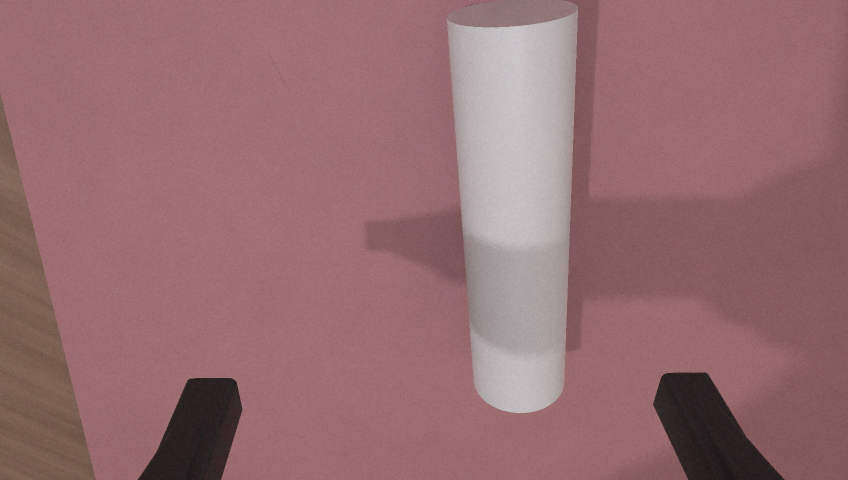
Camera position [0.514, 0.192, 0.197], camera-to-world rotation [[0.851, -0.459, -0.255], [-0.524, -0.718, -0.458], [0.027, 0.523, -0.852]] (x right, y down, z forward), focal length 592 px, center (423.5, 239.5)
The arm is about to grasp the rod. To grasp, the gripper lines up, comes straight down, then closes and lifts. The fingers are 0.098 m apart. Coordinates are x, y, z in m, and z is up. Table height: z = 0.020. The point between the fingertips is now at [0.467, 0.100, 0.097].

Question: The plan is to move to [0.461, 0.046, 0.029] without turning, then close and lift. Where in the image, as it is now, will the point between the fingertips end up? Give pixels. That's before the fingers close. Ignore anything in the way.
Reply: [496, 349]

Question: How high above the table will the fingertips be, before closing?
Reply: 0.009 m

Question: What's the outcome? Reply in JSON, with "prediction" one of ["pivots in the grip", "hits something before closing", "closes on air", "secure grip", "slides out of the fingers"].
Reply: {"prediction": "secure grip"}
